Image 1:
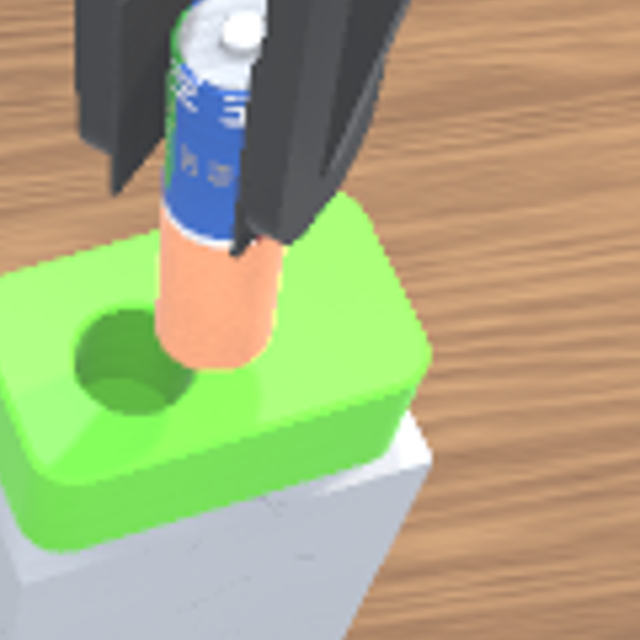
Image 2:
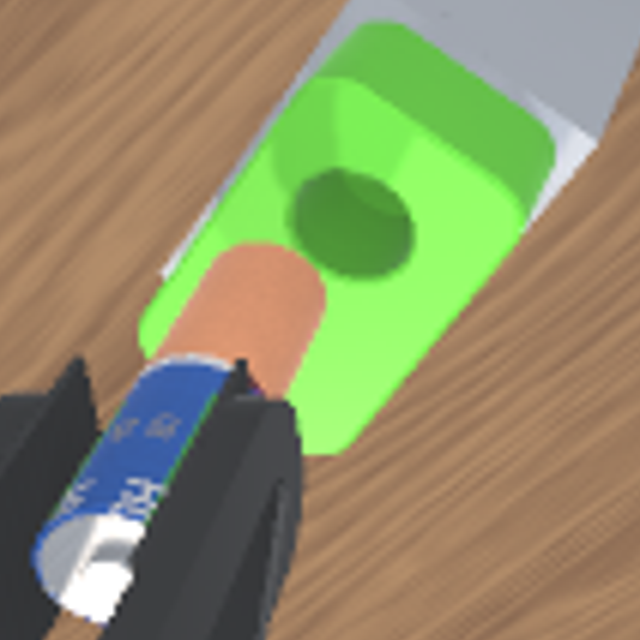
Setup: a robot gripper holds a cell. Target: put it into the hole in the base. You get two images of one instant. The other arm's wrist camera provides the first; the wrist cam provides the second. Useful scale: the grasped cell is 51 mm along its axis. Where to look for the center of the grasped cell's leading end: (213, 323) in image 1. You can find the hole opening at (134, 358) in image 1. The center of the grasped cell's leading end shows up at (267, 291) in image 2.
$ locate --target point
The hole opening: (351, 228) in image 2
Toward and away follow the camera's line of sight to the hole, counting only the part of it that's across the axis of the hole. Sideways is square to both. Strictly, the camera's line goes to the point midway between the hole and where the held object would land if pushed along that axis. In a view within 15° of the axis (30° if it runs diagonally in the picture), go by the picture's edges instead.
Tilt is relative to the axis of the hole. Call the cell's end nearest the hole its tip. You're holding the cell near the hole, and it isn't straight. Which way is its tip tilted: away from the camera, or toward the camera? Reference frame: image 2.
away

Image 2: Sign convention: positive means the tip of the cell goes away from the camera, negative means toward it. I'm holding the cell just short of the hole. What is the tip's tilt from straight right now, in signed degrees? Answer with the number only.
4

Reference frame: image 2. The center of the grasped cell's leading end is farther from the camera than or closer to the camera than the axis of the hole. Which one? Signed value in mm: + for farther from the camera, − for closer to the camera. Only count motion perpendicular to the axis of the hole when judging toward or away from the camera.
7.7

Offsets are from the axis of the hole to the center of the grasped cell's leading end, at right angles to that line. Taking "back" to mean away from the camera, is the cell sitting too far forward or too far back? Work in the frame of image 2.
too far back

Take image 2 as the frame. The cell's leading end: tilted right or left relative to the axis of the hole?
Left

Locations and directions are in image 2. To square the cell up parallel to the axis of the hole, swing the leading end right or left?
Right

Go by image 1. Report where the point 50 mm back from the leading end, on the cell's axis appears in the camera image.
(242, 38)

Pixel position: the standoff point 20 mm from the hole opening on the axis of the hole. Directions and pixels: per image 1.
(154, 269)

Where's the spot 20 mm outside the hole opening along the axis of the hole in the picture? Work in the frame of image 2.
(293, 312)

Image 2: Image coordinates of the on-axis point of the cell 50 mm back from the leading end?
(113, 571)

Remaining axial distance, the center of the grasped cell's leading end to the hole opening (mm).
9.5 mm

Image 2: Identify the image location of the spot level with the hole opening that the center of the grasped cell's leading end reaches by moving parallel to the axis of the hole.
(295, 252)

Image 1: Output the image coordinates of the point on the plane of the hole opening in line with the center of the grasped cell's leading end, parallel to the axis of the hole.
(202, 364)
